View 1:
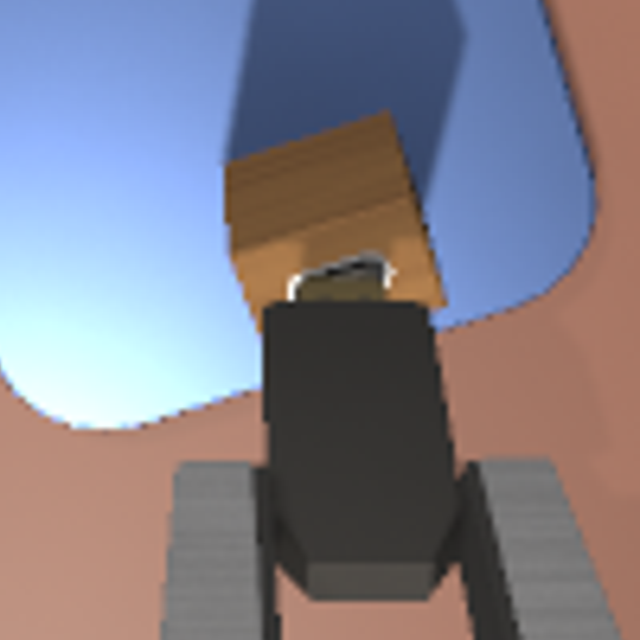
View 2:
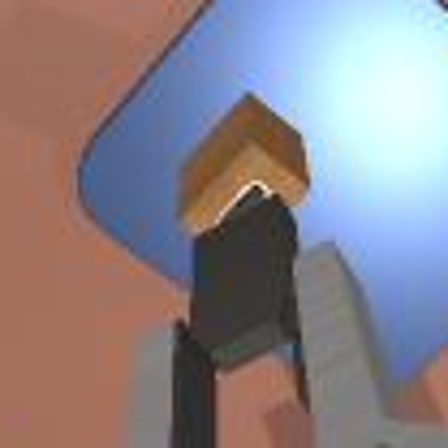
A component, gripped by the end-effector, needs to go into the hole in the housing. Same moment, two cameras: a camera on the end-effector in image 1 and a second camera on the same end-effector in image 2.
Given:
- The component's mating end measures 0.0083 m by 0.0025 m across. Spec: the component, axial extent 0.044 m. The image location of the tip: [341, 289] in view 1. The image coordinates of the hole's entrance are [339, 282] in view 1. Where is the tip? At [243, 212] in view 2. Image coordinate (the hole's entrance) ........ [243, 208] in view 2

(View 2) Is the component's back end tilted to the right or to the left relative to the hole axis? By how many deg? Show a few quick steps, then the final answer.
Tip at [243, 212]
30 mm back along its center line: [247, 299]
If it were straight, that would be at [249, 311]
The difference has a component of 1.8 px to the left
At about 7.4 px/mm, that's 1.8 / 7.4 = 0.2 mm
Its back end leans asin(0.2 / 30) = 0° that way
Final answer: 0 degrees

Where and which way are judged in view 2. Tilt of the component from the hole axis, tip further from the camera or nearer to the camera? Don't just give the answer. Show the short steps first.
Tip at [243, 212]
30 mm back along its center line: [247, 299]
If it were straight, that would be at [249, 311]
The difference has a component of 12.1 px nearer to the camera
At about 6.36 px/mm, that's 12.1 / 6.36 = 1.9 mm
Its back end leans asin(1.9 / 30) = 4° that way, so its tip points further from the camera
Final answer: Further

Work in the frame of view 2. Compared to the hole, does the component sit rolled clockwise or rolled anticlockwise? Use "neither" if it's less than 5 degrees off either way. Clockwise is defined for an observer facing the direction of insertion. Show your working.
Across its tip, its midline runs from [220, 224] to [266, 199]
Matched to the hole, that would run from [226, 231] to [260, 193]
So it's rolled about 19° clockwise
Final answer: Clockwise

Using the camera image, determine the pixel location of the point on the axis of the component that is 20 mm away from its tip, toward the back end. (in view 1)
[353, 408]

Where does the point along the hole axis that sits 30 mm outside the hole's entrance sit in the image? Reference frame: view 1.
[366, 448]

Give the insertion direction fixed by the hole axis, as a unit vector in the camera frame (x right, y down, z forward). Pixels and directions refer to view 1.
[-0.01, -0.49, 0.87]

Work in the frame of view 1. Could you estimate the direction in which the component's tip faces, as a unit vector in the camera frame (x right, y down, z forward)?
[0.01, -0.54, 0.84]

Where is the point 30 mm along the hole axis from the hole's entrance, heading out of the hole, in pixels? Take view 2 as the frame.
[250, 305]

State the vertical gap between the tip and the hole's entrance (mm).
1.4

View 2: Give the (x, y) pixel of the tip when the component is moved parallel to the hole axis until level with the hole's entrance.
[243, 208]

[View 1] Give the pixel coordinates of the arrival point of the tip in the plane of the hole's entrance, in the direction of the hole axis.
[340, 282]

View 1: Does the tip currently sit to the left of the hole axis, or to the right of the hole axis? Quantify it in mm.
0.1 mm right
